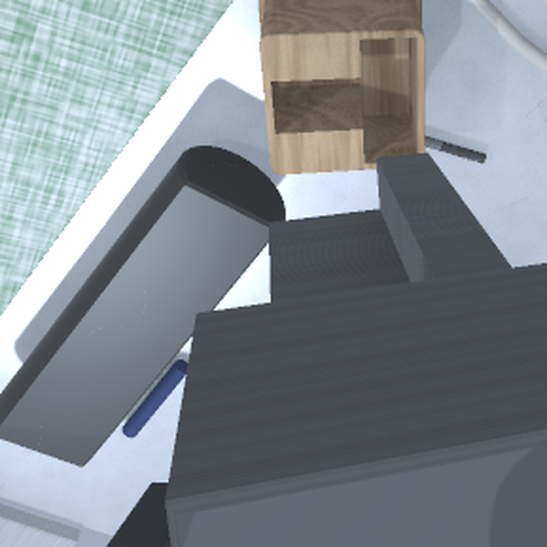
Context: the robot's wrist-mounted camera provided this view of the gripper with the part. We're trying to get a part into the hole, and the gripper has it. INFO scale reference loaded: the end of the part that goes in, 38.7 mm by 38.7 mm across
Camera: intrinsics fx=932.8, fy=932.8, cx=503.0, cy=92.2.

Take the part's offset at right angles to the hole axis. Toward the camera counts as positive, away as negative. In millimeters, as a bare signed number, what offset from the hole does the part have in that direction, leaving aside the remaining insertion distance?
-1

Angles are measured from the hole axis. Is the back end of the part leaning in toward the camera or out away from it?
toward

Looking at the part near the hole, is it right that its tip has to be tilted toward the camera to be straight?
Yes

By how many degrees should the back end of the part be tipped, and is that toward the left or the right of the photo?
4°, toward the left.

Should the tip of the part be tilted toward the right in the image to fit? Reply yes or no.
yes
